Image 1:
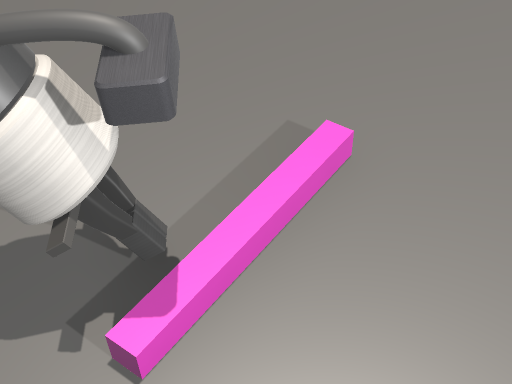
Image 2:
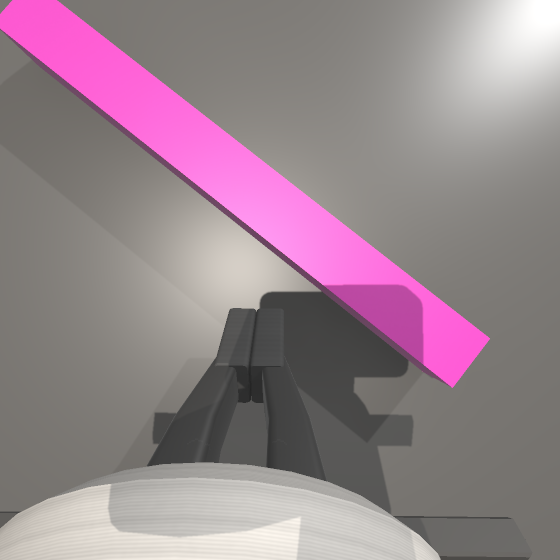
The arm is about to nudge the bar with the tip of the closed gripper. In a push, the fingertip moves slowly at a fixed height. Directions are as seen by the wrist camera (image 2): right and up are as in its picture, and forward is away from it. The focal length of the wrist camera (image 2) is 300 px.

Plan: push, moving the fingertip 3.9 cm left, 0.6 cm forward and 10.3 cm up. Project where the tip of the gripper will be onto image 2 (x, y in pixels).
[164, 77]

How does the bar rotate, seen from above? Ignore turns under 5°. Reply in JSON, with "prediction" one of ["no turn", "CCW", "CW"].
{"prediction": "CW"}

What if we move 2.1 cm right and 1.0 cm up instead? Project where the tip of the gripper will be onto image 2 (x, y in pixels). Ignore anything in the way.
[309, 299]

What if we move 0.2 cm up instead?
[257, 320]
